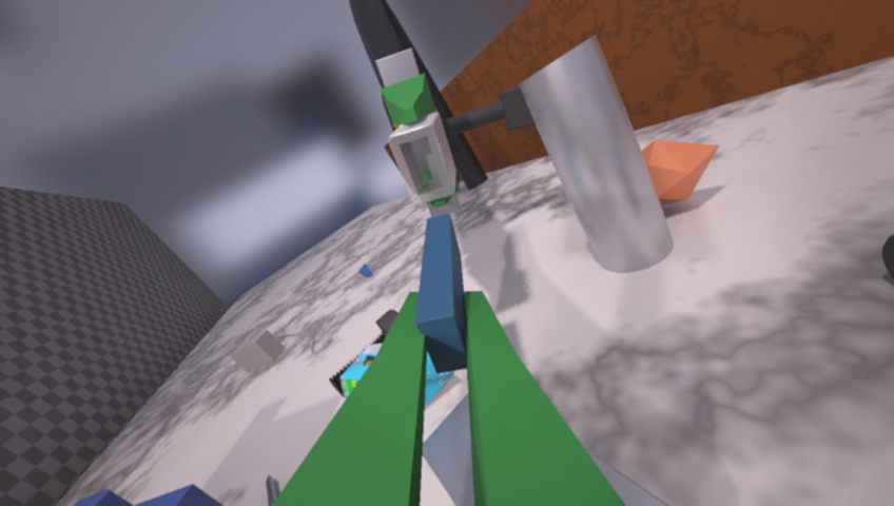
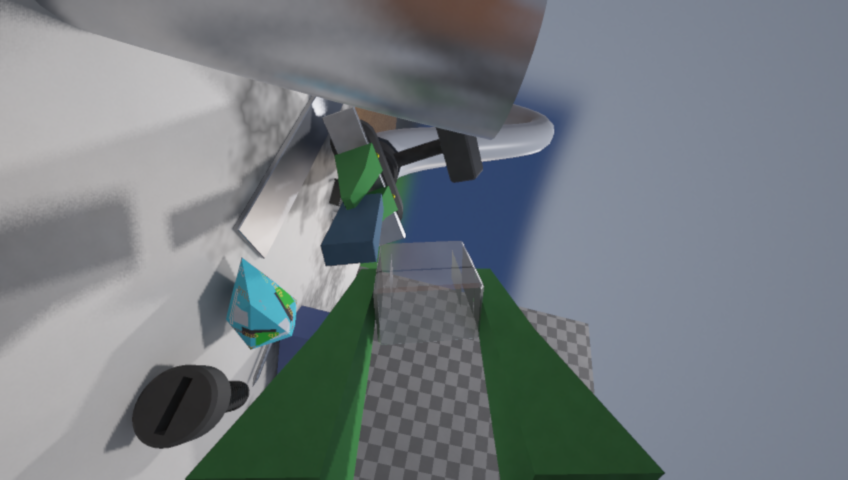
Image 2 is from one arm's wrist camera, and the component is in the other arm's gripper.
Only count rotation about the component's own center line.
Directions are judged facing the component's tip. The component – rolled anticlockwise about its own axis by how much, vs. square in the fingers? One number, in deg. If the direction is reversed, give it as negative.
-14
